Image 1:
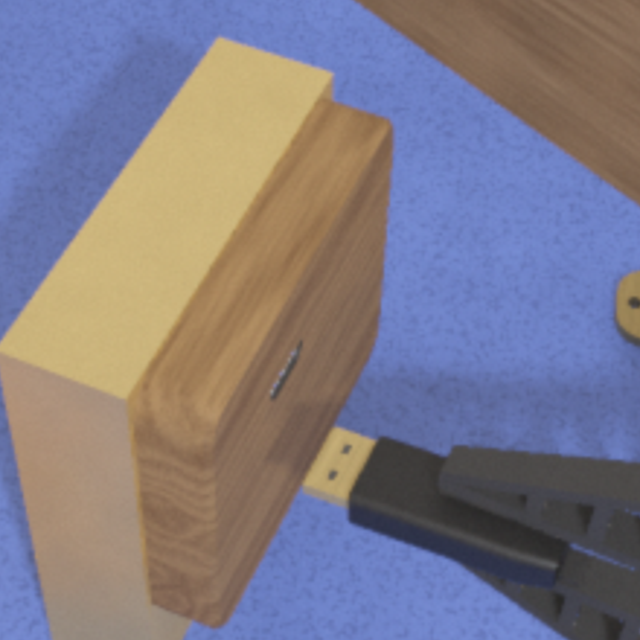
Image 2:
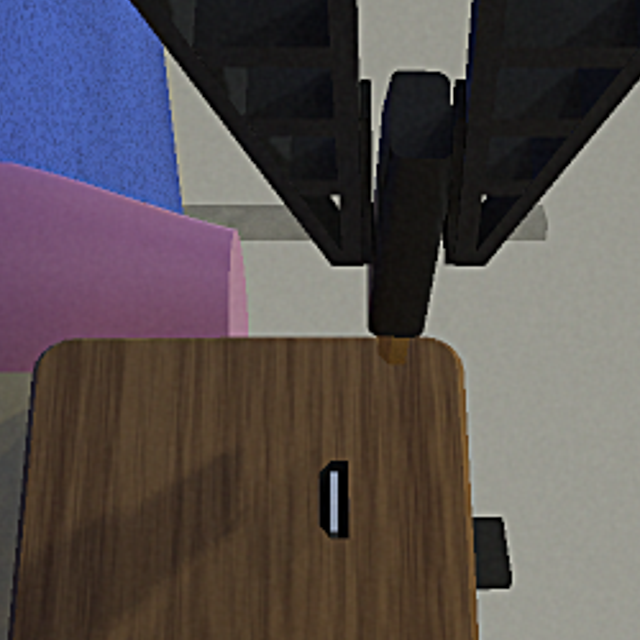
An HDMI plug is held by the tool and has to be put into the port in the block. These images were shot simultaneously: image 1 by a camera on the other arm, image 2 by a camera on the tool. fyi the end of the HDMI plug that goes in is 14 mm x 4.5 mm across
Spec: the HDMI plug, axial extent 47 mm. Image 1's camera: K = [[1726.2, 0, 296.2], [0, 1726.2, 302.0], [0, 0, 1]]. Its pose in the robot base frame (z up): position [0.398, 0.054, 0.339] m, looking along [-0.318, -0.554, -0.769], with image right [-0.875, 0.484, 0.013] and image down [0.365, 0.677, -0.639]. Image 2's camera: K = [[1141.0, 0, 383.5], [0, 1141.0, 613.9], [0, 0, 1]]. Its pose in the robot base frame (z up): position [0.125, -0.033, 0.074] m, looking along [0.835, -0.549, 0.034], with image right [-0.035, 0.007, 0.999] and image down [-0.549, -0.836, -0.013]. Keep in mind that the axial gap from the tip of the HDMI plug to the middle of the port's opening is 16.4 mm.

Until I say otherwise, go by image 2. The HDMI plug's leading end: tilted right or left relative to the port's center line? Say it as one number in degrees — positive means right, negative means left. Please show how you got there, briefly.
Leading end at (390, 328)
30 mm back along its center line: (408, 204)
If it were straight, that would be at (397, 205)
The difference has a component of 10.5 px right
At about 7.17 px/mm, that's 10.5 / 7.17 = 1.5 mm
Its back end leans asin(1.5 / 30) = 3° that way, so its leading end points left
So: -3
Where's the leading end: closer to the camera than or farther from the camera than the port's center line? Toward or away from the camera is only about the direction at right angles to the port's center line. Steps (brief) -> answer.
Image 2: leading end at (390, 328), port at (334, 499)
Image 1: leading end at (317, 461), port at (286, 372)
Let g be the gap along the axis, d the offset away from image 2's camera, and s the offset to the right in image 2
s ≈ 9.0 mm
In image 2 it looks 27.6 mm out along the axis: 0.43 g + 0.9 d - 0.05 s = 27.6
In image 1 it looks 10.7 mm out along the axis: 0.97 g - 0.15 d - 0.19 s = 10.7
Solving: g = 16.4 mm, d = 23.3 mm
So: farther
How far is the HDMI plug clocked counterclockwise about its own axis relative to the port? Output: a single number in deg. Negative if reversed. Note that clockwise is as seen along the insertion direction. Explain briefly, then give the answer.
Across its leading end, its midline runs from (377, 328) to (404, 329)
Matched to the port, that would run from (377, 328) to (404, 328)
So it's rolled about 1° clockwise
So: -1
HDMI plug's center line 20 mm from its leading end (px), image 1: (421, 498)
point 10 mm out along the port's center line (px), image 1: (334, 389)
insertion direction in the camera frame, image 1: [-0.91, -0.32, 0.25]
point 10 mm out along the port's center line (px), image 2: (333, 472)
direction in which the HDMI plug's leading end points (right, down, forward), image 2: [-0.08, 0.34, 0.94]
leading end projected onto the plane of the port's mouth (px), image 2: (387, 381)
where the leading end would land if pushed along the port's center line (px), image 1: (235, 430)
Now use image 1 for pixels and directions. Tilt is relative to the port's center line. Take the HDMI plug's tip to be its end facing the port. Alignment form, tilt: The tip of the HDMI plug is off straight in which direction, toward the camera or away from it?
The tip is off straight by 2° away from the camera.
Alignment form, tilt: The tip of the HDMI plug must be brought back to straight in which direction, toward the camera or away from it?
The tip must be brought back 2° toward the camera.
